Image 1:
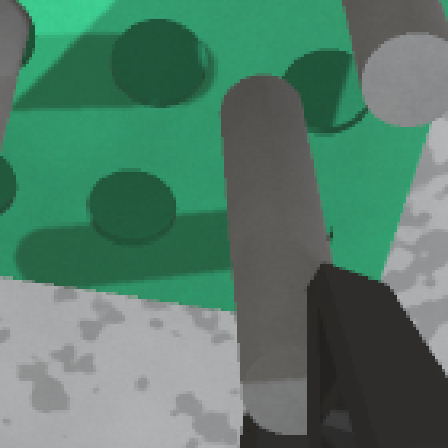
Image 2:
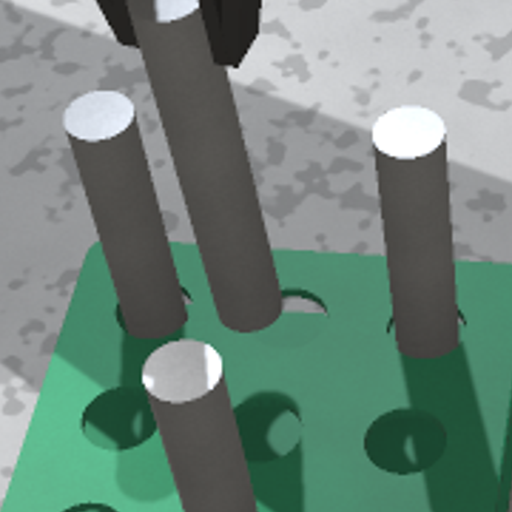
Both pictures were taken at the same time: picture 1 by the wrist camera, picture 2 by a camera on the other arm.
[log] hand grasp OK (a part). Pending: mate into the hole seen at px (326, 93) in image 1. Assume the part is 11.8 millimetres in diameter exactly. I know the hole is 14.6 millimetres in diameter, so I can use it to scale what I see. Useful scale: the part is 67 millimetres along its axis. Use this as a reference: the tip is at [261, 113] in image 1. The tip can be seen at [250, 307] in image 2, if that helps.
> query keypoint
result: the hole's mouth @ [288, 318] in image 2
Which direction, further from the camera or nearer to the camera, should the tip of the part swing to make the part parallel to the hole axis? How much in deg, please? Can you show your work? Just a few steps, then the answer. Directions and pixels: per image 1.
Tip at [261, 113]
50 mm back along its center line: [286, 302]
If it were straight, that would be at [278, 316]
The difference has a component of 12.5 px nearer to the camera
At about 7.2 px/mm, that's 12.5 / 7.2 = 1.7 mm
Its rear end leans asin(1.7 / 50) = 2° that way, so its tip points further from the camera
So: Nearer, 2°

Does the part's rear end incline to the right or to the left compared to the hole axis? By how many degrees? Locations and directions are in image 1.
Right, 1°

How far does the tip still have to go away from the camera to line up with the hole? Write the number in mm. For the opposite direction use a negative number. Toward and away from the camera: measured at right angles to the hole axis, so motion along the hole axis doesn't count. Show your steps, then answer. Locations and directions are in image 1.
Image 1: tip at [261, 113], hole at [326, 93]
Image 2: tip at [250, 307], hole at [288, 318]
Let g be the gap along the axis, d the offset away from image 1's camera, and s the offset to the right in image 1
s ≈ -9.8 mm
In image 1 it looks 1.1 mm out along the axis: 0.45 g + 0.89 d + 0.04 s = 1.1
In image 2 it looks 3.1 mm out along the axis: 0.66 g + 0.01 d + 0.75 s = 3.1
Solving: g = 15.9 mm, d = -6.4 mm
So: 6.4
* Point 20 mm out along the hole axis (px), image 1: [336, 156]
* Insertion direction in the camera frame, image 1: [0.00, -0.60, 0.80]
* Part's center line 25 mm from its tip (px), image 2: [222, 204]
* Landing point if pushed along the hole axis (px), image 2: [262, 364]
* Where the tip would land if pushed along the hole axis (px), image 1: [257, 64]

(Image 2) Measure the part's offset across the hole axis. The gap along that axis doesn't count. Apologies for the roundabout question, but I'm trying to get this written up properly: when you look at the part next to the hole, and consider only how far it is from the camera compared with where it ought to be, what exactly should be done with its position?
Move it farther from the camera

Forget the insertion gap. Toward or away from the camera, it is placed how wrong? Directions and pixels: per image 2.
Too much toward the camera
